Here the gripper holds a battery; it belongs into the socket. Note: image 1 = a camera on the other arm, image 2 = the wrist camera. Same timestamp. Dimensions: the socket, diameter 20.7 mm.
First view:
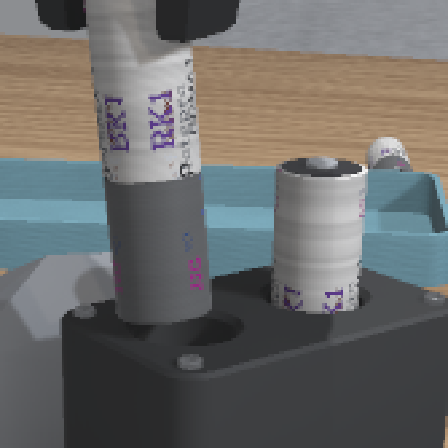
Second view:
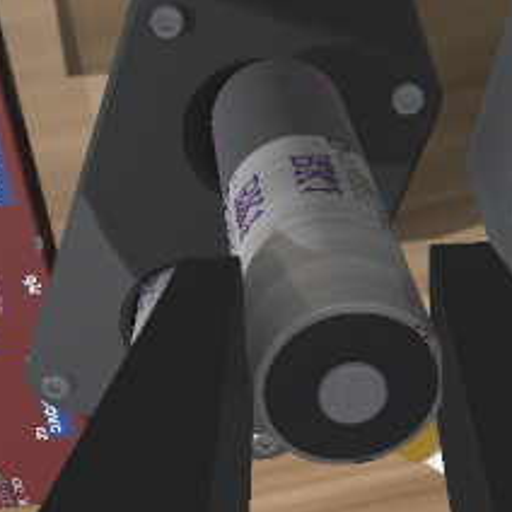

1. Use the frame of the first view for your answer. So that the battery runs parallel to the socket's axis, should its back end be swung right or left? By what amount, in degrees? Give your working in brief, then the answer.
Leading end at [165, 312]
50 mm back along its center line: [139, 41]
If it were straight, that would be at [165, 42]
The difference has a component of 26.1 px left
At about 5.64 px/mm, that's 26.1 / 5.64 = 4.6 mm
Its back end leans asin(4.6 / 50) = 5° that way, so its leading end points right
Answer: Right, 5 deg
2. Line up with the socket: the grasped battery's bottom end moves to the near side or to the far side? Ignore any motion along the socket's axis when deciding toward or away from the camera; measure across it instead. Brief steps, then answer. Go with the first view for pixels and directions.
The first view: leading end at [165, 312], socket at [184, 325]
The second view: leading end at [277, 119], socket at [264, 135]
Let g be the gap along the axis, d the offset away from the first view's camera, and s the offset to the right in the first view
s ≈ -3.8 mm
In the first view it looks 2.6 mm out along the axis: 0.94 g + 0.33 d = 2.6
In the second view it looks -2.2 mm out along the axis: 0.41 g + 0.74 d + 0.54 s = -2.2
Solving: g = 3.5 mm, d = -2.2 mm
Answer: Far side
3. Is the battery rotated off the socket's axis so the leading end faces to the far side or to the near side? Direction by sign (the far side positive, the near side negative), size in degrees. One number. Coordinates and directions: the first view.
-3
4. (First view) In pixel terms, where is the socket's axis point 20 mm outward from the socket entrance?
[185, 225]
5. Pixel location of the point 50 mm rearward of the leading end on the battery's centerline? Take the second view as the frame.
[328, 305]
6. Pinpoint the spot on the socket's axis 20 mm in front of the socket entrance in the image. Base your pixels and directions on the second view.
[262, 198]
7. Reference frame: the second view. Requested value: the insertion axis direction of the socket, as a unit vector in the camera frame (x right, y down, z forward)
[-0.01, -0.48, 0.88]
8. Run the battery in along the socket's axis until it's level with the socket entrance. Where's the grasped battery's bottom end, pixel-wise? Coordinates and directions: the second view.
[277, 109]
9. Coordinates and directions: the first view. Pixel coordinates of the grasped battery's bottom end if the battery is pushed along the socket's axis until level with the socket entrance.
[164, 329]
